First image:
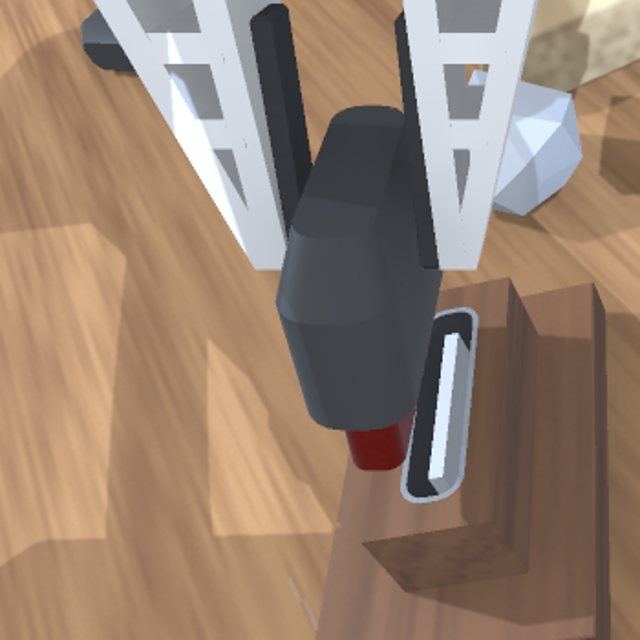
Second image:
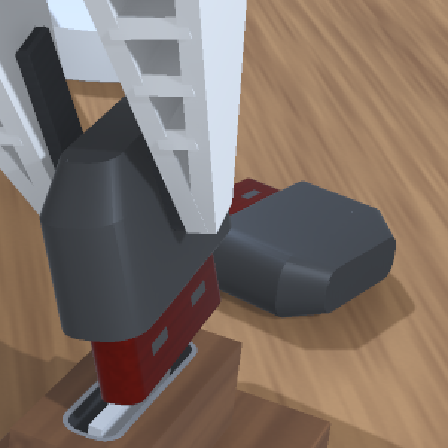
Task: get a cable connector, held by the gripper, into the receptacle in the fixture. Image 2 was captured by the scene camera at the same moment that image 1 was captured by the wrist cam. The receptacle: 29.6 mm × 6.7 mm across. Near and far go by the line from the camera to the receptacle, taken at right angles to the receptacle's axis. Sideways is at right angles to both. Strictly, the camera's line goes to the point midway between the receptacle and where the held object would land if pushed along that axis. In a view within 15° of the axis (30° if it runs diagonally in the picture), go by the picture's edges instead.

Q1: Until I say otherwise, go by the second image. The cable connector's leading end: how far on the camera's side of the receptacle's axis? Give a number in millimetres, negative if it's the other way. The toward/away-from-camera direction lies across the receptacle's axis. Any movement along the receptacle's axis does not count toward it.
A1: 0

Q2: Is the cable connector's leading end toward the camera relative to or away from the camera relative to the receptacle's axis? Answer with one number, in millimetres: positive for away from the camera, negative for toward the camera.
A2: 0

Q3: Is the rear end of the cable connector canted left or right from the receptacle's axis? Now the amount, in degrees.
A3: Left, 16°

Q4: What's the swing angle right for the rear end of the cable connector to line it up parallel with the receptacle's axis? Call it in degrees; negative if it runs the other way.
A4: 16
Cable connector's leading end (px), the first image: (397, 381)
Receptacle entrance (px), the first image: (441, 398)
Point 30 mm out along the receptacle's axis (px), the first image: (335, 234)
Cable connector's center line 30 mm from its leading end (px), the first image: (354, 180)
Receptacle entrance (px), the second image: (132, 383)
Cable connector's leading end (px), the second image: (164, 347)
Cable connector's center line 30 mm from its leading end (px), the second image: (124, 136)
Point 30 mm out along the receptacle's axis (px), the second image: (157, 175)
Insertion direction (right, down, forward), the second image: [-0.08, 0.97, 0.25]
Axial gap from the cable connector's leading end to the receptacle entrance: 6 mm
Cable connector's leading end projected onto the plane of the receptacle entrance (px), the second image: (159, 388)
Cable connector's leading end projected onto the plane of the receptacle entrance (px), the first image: (416, 409)
